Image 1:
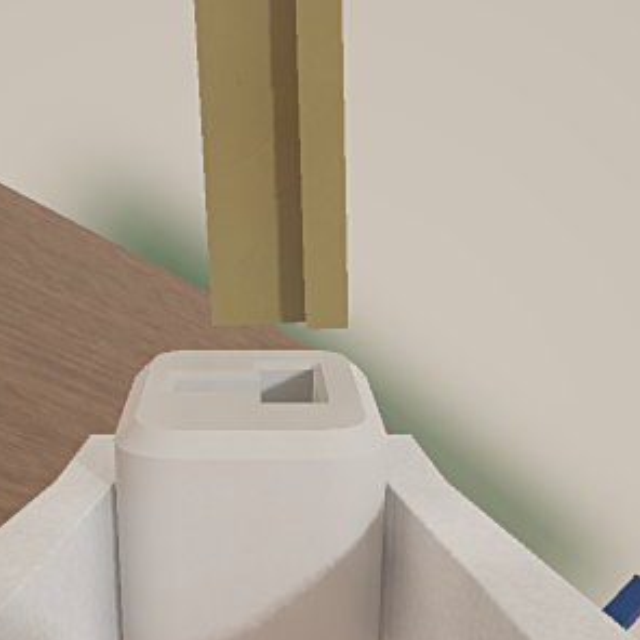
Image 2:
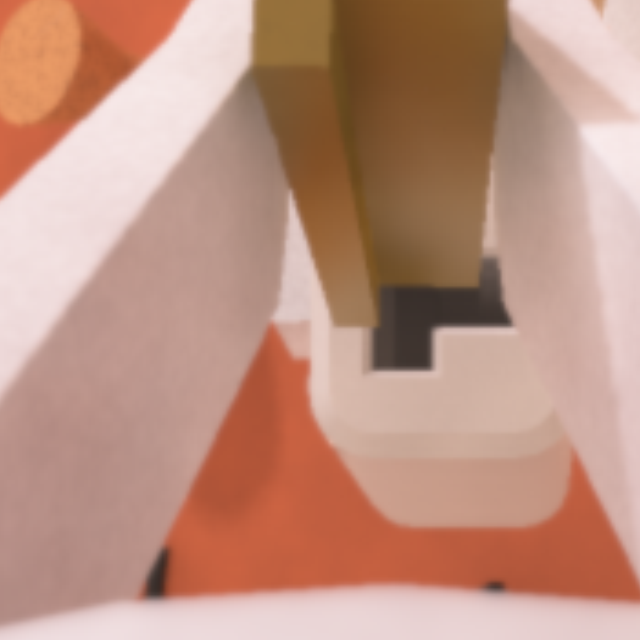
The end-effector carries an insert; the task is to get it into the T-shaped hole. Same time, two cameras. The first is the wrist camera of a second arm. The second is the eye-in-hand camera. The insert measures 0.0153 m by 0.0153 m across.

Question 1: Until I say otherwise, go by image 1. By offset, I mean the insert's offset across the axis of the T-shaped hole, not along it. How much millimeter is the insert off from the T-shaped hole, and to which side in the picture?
4.1 mm to the right

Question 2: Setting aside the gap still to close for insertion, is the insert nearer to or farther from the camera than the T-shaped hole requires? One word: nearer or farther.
nearer

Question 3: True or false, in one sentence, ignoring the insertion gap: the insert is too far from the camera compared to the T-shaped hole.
False, it is not too far from the camera.

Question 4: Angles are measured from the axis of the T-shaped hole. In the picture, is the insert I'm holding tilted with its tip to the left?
No

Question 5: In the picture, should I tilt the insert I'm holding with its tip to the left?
Yes

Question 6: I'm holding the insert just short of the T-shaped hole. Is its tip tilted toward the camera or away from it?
Toward the camera.

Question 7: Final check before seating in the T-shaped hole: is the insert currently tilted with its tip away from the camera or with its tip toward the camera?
It is tilted with its tip 2° toward the camera.

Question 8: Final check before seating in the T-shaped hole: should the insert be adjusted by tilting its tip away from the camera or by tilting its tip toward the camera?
It should be adjusted by tilting its tip 2° away from the camera.
